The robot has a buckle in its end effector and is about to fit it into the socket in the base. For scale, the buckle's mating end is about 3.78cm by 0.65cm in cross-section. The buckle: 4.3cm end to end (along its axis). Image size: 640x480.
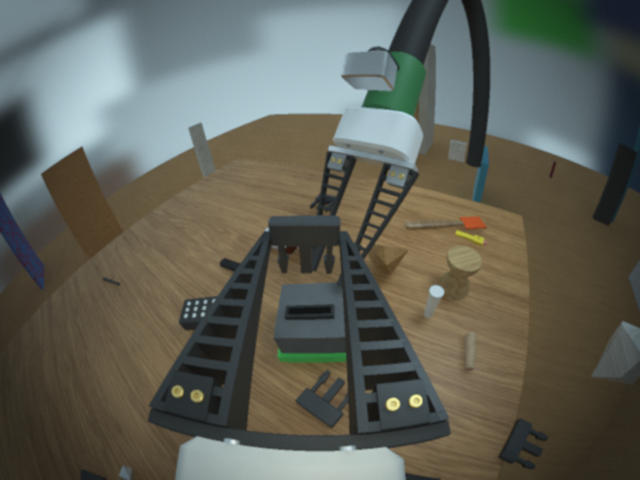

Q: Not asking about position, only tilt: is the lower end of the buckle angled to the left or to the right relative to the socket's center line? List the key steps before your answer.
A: Lower end at (306, 270)
30 mm back along its center line: (304, 236)
If it were straight, that would be at (299, 236)
The difference has a component of 5.0 px to the right
At about 1.65 px/mm, that's 5.0 / 1.65 = 3.0 mm
Its back end leans asin(3.0 / 30) = 6° that way, so its lower end points to the left
So: left
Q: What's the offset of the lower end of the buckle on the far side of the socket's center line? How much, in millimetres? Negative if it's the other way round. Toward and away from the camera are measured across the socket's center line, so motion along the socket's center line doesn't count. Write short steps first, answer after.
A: Lower end at (306, 270), socket at (309, 310)
Gap along the axis ≈ 60.6 mm
Pushed straight in, it lands at (316, 318)
Its miss has a component of 9.1 px nearer to the camera
Scale that way ≈ 0.93 px/mm
Offset = 9.1 / 0.93 = 9.8 mm
So: -9.8
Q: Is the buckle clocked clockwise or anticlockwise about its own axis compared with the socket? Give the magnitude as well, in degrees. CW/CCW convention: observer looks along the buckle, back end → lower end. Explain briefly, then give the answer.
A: Across its lower end, its midline runs from (282, 270) to (331, 270)
Matched to the socket, that would run from (282, 269) to (331, 270)
So it's rolled about 2° anticlockwise
So: anticlockwise, 2 degrees
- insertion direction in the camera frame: [0.11, 0.77, 0.63]
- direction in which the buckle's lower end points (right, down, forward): [0.00, 0.77, 0.64]
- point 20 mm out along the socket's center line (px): (305, 297)
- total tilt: 6 degrees
